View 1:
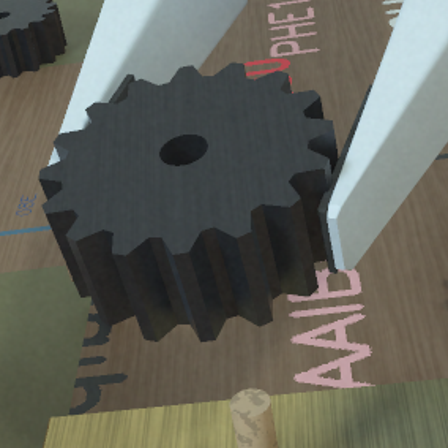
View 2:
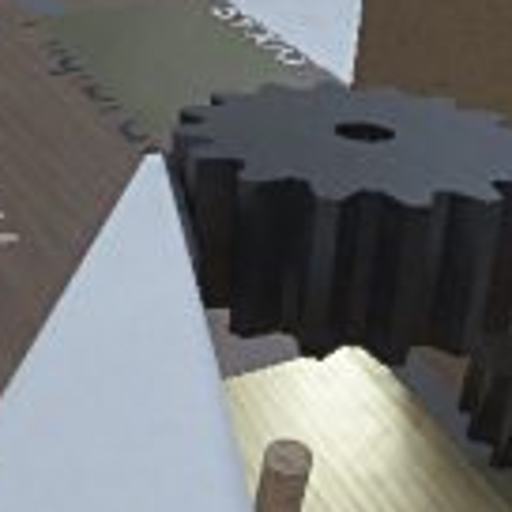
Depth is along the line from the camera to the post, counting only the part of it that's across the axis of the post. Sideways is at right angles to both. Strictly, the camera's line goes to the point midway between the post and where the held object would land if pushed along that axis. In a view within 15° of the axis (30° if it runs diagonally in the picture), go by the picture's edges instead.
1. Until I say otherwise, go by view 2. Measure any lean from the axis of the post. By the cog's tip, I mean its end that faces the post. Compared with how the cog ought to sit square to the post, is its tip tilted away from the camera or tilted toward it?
Toward it

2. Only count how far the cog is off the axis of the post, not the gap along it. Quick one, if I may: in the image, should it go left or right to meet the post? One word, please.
left

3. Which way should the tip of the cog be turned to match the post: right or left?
Left

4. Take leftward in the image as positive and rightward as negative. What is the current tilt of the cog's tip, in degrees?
-4°
